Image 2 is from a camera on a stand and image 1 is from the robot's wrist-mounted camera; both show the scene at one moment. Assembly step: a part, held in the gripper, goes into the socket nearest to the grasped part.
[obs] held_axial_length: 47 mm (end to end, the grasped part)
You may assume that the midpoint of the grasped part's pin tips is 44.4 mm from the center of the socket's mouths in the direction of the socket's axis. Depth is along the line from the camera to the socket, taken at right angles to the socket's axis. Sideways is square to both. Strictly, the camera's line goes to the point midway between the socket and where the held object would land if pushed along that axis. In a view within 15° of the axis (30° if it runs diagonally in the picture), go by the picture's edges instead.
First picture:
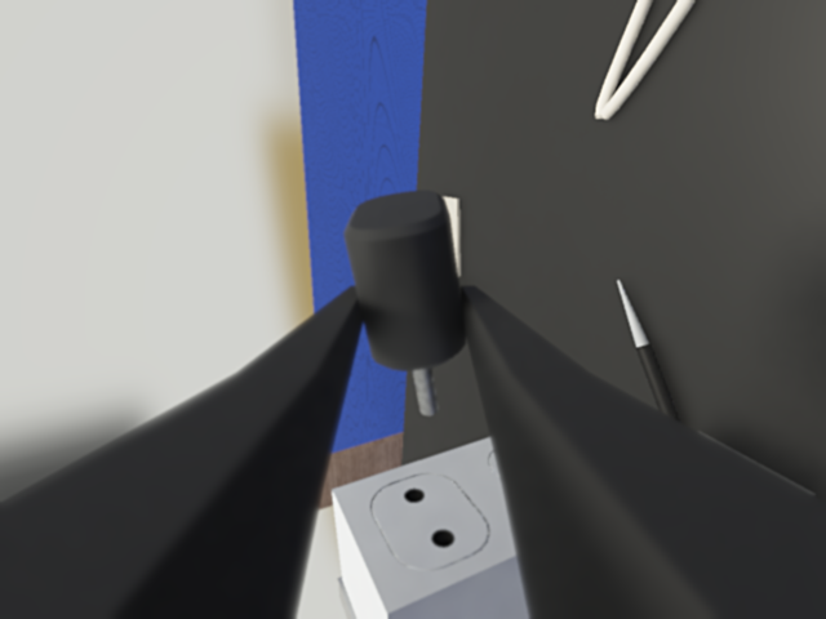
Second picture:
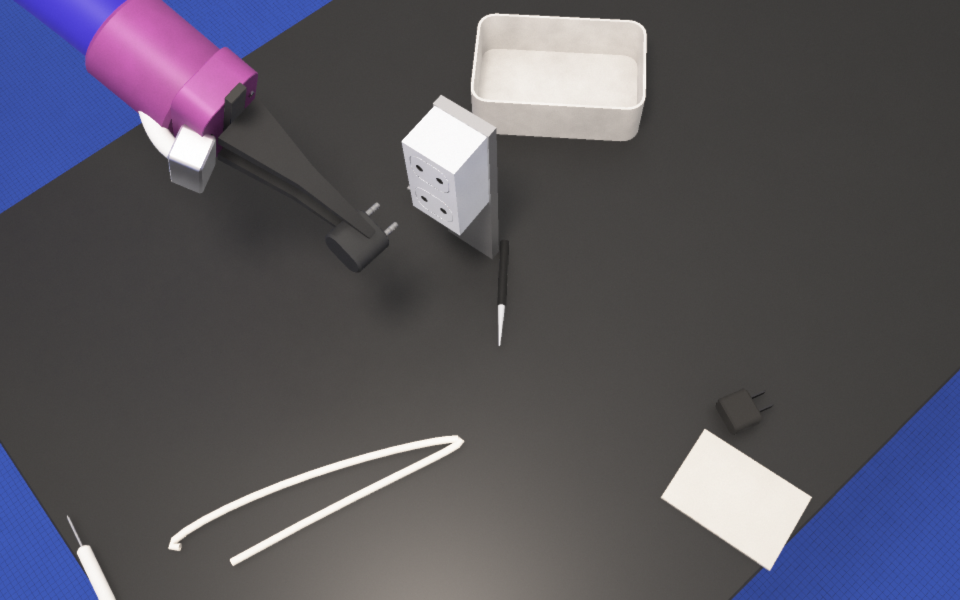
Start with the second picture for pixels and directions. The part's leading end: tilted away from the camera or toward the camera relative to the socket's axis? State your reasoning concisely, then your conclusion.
If it were straight, the part would be seen about 71° from end-on
It's seen about 64° from end-on
Its tail end leans 71 - 64 = 7° toward the camera, so its leading end points away from the camera
Answer: away
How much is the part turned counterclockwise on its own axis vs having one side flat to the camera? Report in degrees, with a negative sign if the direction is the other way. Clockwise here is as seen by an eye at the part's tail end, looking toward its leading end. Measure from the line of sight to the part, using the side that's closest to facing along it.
3
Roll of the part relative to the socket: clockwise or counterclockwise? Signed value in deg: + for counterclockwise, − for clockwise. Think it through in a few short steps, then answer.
Across its leading end, its midline runs from (376, 202) to (398, 226)
Matched to the socket, that would run from (375, 205) to (399, 222)
So it's rolled about 25° clockwise
Answer: -25
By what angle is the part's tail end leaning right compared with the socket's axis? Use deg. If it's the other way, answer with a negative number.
-6
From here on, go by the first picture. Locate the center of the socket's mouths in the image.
(427, 515)
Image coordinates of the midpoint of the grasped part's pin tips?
(428, 388)
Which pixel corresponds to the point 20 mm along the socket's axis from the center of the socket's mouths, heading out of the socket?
(425, 459)
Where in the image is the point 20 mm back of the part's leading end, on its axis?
(415, 319)
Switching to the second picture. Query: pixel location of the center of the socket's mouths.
(429, 174)
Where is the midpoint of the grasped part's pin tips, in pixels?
(387, 214)
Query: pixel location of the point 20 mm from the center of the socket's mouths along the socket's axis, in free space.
(412, 193)
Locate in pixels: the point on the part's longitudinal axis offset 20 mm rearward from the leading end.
(368, 231)
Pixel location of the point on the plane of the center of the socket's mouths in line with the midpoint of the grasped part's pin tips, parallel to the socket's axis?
(425, 172)
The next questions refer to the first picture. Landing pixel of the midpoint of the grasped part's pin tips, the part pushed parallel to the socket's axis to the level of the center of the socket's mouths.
(432, 524)
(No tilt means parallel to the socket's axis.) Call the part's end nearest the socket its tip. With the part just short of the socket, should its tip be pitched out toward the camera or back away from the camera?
Out toward the camera
